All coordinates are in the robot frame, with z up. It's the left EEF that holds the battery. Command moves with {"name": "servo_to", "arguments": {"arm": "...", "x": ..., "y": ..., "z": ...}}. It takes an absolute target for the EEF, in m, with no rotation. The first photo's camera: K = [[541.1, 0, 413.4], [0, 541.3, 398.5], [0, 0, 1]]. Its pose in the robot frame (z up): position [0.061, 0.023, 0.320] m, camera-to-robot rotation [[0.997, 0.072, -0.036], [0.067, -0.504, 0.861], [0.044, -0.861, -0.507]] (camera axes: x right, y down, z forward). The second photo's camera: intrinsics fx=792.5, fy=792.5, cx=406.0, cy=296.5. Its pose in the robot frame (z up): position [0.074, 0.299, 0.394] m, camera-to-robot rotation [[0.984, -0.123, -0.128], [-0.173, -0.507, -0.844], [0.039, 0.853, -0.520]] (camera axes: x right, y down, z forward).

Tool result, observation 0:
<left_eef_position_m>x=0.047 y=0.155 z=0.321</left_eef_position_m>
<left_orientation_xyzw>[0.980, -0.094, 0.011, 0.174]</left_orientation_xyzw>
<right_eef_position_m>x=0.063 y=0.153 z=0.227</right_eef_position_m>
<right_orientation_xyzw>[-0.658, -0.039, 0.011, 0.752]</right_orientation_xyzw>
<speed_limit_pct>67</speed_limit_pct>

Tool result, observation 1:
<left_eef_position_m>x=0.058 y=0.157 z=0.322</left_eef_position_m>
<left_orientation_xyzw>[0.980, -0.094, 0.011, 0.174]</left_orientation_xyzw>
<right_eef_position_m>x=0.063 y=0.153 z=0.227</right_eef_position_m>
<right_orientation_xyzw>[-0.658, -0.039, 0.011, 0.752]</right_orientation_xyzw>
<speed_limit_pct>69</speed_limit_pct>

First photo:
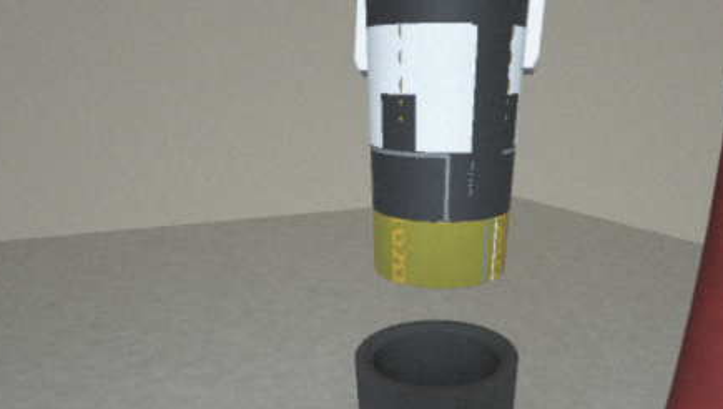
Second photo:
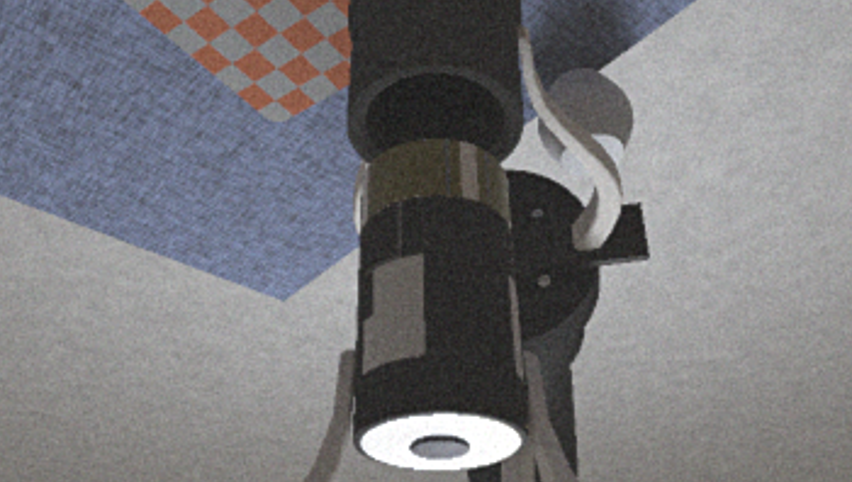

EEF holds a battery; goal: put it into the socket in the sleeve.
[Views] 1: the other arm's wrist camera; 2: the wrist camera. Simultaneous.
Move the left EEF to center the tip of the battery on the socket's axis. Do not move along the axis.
{"name": "servo_to", "arguments": {"arm": "left", "x": 0.058, "y": 0.152, "z": 0.322}}
